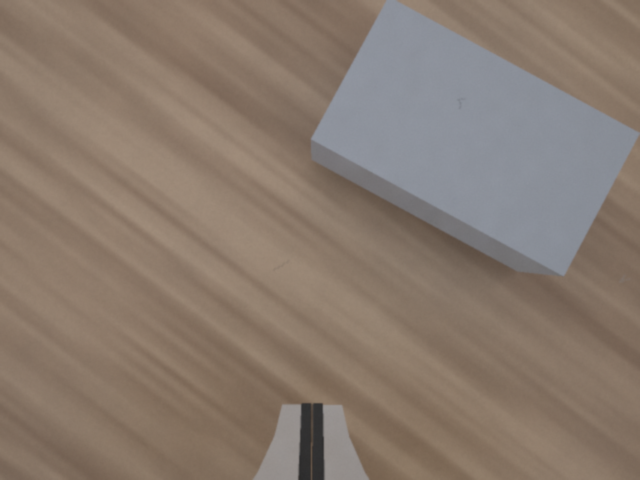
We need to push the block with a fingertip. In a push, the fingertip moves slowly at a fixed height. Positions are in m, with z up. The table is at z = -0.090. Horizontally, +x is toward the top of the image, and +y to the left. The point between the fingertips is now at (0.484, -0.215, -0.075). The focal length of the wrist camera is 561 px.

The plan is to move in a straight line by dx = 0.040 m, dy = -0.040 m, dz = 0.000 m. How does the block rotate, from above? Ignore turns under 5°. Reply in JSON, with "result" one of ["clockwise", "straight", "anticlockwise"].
{"result": "anticlockwise"}
